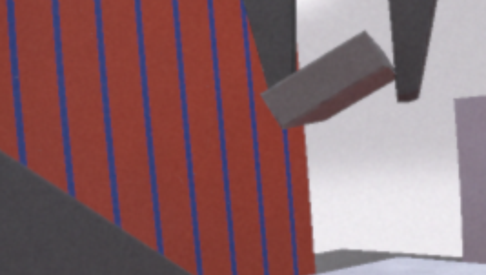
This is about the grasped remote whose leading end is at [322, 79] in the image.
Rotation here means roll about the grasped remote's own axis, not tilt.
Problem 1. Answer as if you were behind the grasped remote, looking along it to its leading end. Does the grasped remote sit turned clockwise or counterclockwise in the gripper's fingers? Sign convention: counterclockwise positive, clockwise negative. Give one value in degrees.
-26

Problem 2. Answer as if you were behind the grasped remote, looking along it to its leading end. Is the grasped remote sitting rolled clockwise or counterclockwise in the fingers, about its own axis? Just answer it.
clockwise

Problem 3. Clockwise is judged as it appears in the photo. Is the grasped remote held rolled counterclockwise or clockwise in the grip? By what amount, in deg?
counterclockwise, 26°

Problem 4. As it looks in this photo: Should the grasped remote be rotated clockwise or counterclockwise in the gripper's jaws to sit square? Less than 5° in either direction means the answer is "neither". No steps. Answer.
clockwise
